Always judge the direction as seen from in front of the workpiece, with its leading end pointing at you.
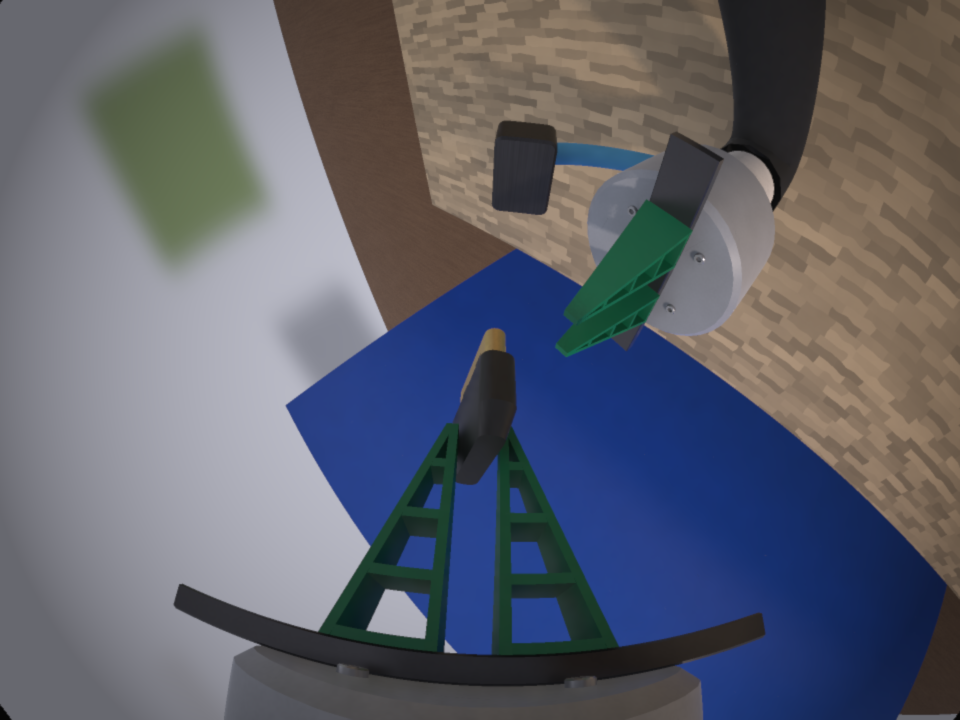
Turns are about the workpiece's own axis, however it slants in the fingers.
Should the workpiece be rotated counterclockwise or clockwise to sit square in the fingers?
clockwise
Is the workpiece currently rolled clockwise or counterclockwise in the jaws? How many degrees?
14.5° counterclockwise
